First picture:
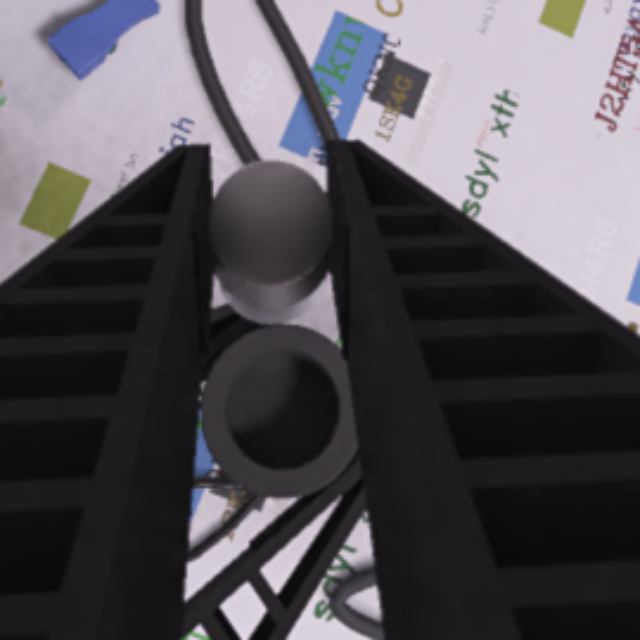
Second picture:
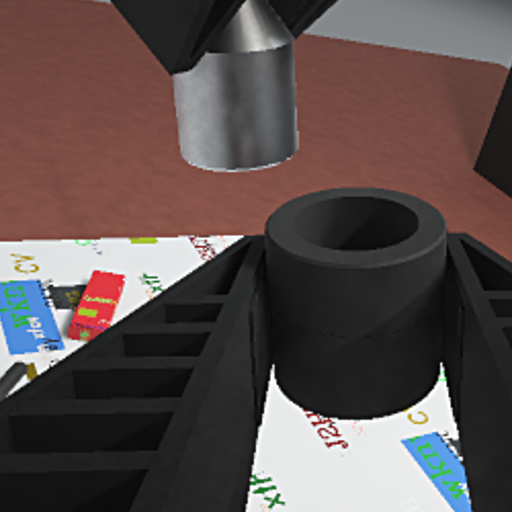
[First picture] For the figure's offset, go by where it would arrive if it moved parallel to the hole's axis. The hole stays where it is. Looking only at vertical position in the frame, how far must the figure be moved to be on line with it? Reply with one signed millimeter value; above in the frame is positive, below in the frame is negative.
-20.0 mm

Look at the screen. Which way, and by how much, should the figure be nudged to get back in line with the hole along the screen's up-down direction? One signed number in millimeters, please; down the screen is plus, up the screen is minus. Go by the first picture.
+20.0 mm

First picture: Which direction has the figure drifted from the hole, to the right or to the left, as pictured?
It has drifted to the left.

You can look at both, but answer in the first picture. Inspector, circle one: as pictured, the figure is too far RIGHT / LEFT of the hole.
Left

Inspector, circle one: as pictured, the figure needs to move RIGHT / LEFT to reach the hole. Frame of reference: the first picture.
Right
